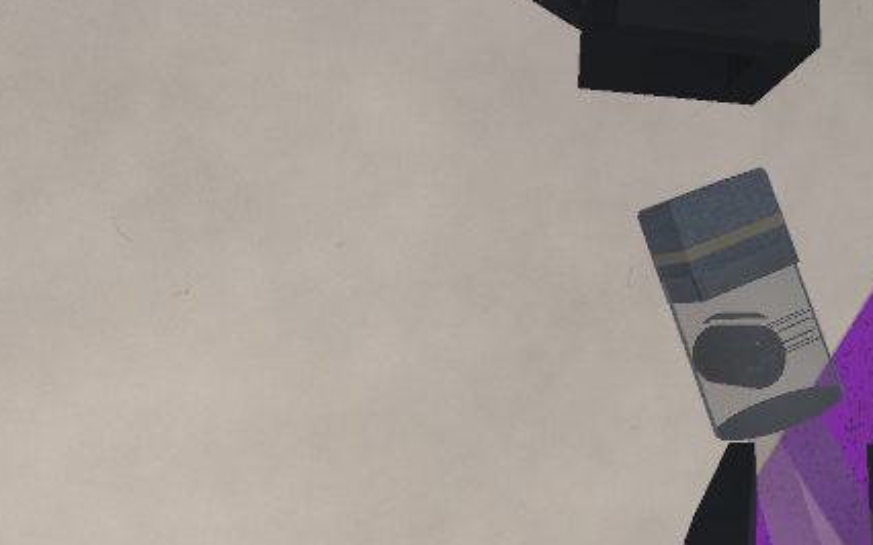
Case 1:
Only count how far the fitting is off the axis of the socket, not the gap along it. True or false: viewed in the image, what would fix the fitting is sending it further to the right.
False
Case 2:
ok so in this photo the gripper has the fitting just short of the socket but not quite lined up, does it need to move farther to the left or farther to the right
farther to the left
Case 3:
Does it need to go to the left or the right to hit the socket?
left
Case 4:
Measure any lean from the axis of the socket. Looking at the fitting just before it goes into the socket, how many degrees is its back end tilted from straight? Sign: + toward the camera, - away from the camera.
-14°
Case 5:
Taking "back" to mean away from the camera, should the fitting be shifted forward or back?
forward
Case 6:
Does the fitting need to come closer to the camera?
Yes.
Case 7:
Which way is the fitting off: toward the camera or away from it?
Away from the camera, 2.5 mm.
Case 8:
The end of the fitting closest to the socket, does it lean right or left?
It leans left.
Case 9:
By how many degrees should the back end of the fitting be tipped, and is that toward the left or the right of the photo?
21°, toward the left.
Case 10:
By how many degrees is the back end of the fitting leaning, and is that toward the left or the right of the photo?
21°, toward the right.
